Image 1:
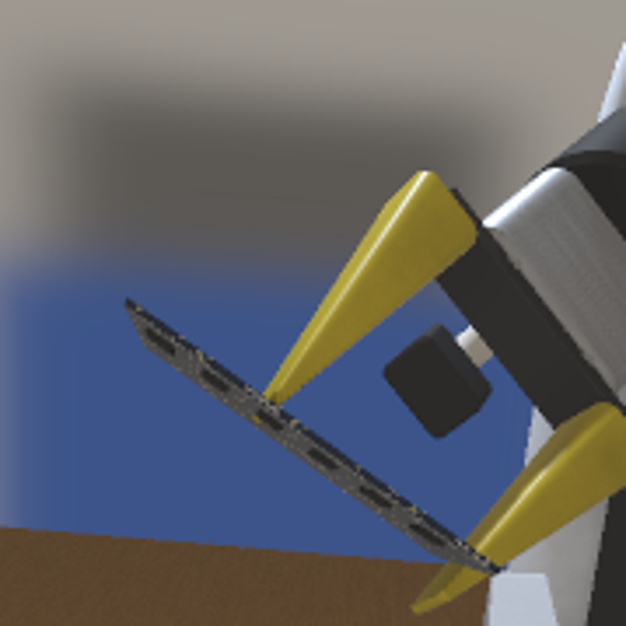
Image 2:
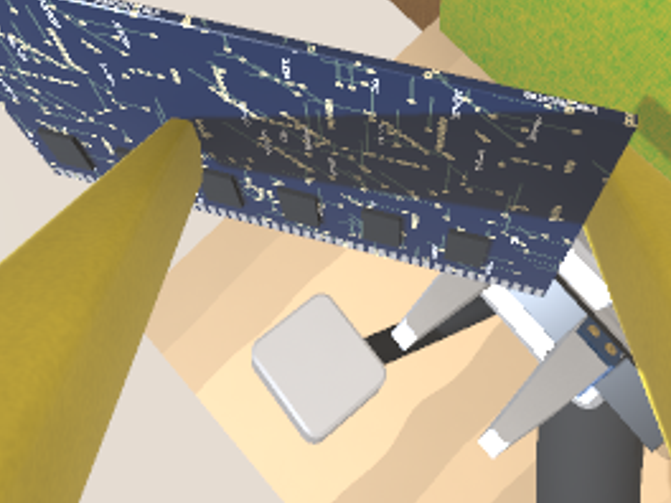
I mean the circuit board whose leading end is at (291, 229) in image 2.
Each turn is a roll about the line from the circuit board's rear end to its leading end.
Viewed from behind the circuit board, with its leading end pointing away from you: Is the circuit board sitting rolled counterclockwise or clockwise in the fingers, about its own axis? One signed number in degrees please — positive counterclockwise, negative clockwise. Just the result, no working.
-14.5
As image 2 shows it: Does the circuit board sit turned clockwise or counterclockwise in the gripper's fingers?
clockwise
